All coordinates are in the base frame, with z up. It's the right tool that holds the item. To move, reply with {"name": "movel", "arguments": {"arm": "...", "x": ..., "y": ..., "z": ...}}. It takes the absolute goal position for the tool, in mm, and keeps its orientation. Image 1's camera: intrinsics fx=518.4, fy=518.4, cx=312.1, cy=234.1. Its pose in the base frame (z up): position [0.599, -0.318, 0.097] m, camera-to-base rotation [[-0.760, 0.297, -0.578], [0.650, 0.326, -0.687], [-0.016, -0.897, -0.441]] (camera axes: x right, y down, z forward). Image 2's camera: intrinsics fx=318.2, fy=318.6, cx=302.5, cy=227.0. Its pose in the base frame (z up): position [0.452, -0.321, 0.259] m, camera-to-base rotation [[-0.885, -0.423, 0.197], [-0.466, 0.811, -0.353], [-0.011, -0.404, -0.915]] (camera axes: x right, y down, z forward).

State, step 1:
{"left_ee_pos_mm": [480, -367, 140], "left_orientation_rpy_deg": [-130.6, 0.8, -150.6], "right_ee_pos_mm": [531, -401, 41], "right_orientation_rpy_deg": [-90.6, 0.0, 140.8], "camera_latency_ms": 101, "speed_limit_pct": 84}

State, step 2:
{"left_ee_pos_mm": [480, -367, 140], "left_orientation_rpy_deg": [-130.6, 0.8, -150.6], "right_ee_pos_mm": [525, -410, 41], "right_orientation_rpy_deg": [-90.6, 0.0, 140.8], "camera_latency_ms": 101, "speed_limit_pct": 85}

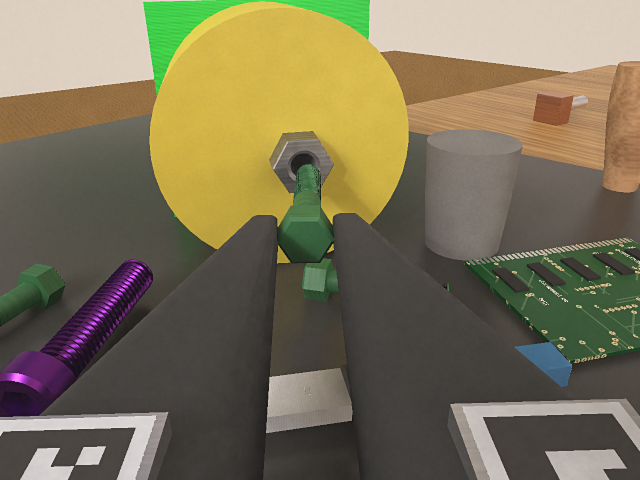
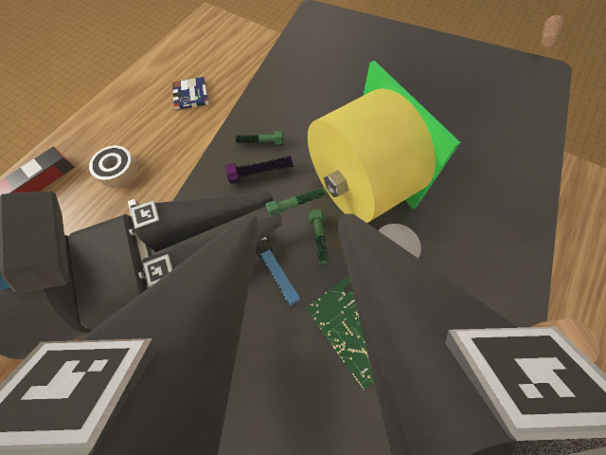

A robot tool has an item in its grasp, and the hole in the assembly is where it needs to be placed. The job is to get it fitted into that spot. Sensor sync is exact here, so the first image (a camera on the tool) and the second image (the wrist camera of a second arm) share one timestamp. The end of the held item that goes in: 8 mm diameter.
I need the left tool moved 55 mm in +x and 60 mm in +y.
{"name": "movel", "arguments": {"arm": "left", "x": 535, "y": -307, "z": 140}}
